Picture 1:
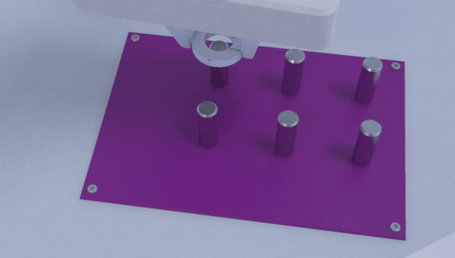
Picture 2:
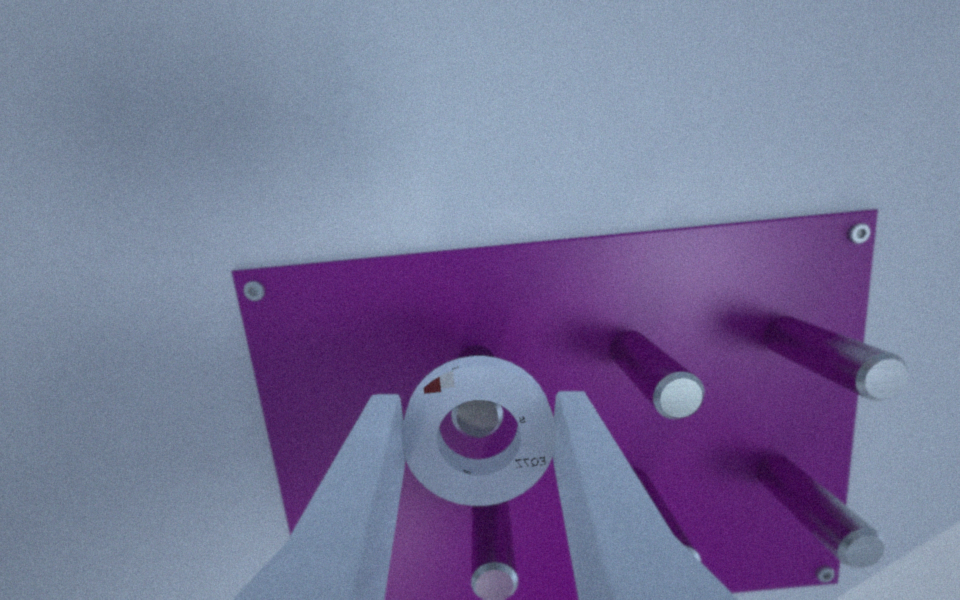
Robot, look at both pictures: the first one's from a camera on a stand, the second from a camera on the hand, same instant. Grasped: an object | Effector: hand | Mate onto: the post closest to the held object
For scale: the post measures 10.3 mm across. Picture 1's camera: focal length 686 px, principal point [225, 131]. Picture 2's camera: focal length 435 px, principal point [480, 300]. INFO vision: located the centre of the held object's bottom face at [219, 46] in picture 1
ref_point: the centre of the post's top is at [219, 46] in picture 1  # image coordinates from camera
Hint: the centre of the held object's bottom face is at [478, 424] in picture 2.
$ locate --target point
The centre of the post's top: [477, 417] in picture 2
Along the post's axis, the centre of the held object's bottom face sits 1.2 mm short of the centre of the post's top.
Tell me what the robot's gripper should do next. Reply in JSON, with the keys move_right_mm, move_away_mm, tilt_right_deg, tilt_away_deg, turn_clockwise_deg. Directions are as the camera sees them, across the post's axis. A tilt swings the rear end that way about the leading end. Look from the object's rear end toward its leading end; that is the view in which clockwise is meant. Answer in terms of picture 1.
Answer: {"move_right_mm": 0.0, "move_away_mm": 0.9, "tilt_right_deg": 0, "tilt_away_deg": 0, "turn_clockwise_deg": 0}
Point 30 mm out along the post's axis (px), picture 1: [218, 6]
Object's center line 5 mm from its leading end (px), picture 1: [219, 40]
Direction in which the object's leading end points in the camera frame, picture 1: [-0.01, 0.55, 0.83]
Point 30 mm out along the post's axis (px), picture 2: [479, 527]
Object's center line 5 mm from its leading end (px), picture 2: [479, 437]
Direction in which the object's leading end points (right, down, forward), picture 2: [-0.02, -0.22, 0.97]
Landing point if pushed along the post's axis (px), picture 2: [478, 421]
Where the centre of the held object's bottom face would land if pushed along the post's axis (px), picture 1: [219, 47]
